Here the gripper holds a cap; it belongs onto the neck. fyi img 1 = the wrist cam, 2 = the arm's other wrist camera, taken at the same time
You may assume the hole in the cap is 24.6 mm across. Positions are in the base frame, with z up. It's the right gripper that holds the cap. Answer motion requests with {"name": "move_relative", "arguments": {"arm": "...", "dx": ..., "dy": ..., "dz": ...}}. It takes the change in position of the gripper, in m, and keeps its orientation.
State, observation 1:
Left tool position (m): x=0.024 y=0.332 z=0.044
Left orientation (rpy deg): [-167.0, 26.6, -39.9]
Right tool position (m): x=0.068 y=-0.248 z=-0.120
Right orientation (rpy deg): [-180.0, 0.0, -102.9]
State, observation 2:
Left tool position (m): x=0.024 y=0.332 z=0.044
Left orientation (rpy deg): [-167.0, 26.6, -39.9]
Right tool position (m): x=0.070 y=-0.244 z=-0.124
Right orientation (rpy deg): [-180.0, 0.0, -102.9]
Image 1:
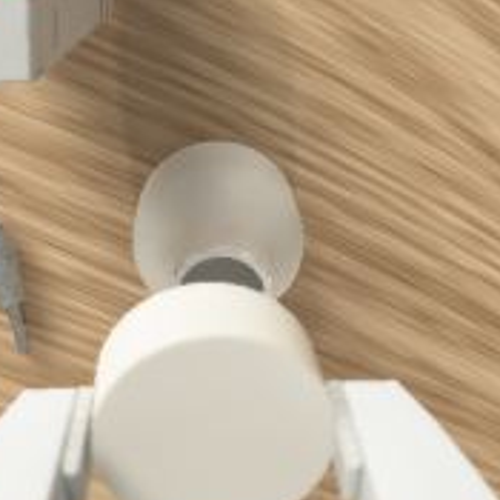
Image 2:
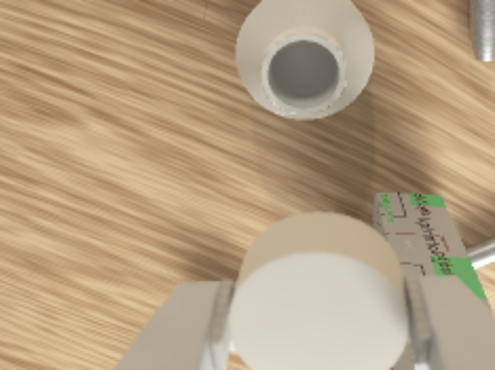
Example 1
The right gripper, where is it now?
x=0.070 y=-0.244 z=-0.124
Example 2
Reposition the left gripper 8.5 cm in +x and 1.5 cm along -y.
{"name": "move_relative", "arguments": {"arm": "left", "dx": 0.085, "dy": -0.015, "dz": 0.000}}
